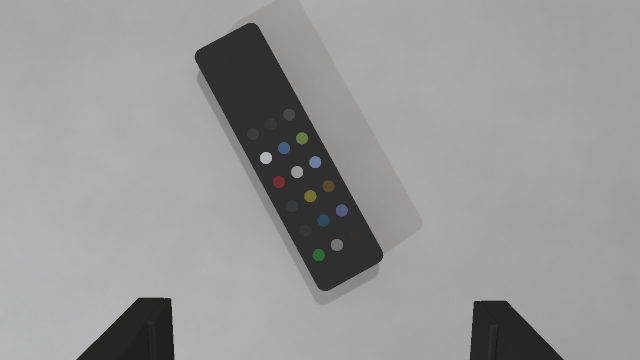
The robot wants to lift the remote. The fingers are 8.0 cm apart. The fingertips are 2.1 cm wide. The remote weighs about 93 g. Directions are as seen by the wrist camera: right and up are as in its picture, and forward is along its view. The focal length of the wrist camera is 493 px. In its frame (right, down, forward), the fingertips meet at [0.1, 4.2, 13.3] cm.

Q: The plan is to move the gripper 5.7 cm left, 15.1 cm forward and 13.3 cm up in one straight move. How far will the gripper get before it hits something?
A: All the way

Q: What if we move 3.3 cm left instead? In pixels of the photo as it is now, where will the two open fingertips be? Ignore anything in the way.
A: [53, 333] and [349, 336]

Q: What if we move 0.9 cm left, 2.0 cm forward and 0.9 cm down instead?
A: [163, 341] and [420, 343]

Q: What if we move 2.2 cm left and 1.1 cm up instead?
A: [91, 292] and [388, 295]

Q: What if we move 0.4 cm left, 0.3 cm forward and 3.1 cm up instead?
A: [163, 218] and [454, 221]

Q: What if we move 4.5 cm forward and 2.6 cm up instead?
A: [210, 223] and [432, 225]
